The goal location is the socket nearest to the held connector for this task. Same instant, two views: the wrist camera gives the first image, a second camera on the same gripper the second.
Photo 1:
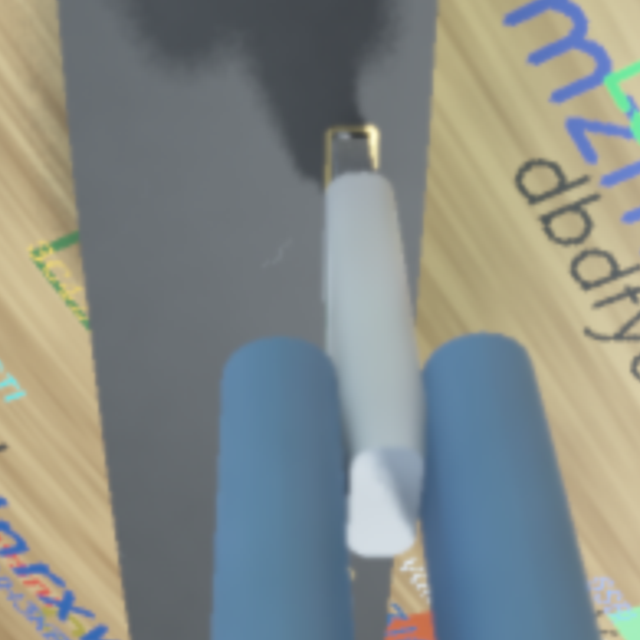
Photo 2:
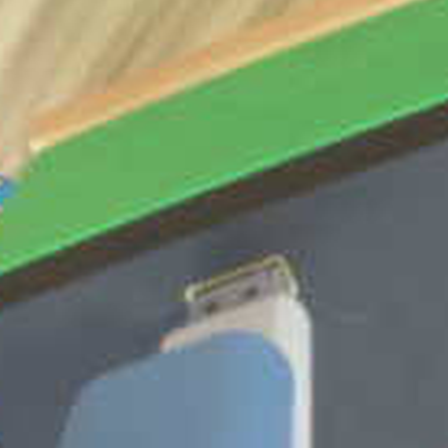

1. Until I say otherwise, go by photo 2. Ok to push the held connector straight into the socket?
Yes. It's lined up and straight, so guide it straight in.
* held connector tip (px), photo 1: (350, 179)
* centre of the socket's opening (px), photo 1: (350, 174)
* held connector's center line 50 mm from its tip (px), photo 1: (382, 481)
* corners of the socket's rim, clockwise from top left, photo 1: (331, 131), (371, 131), (367, 215), (329, 215)
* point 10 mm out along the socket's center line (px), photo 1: (355, 221)
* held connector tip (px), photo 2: (240, 296)
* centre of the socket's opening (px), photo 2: (241, 292)
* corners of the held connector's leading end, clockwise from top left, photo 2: (190, 297), (277, 264), (291, 294), (204, 326)
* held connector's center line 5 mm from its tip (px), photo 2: (238, 313)
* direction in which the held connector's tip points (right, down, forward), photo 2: [-0.03, -0.47, 0.88]
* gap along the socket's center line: 1.1 mm
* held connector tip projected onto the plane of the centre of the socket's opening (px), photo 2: (241, 292)
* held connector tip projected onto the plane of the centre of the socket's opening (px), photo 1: (350, 174)
